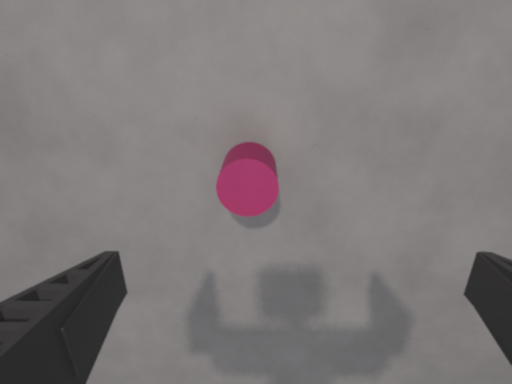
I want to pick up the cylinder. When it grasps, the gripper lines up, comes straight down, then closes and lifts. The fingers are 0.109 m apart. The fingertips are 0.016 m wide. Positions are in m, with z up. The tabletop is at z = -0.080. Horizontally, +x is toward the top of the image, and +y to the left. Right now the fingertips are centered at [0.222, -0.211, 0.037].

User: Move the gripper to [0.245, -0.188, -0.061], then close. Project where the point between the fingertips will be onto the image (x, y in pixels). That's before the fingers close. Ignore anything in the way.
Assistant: [240, 130]

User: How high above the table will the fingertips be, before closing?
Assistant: 0.019 m

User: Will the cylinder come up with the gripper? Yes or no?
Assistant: No
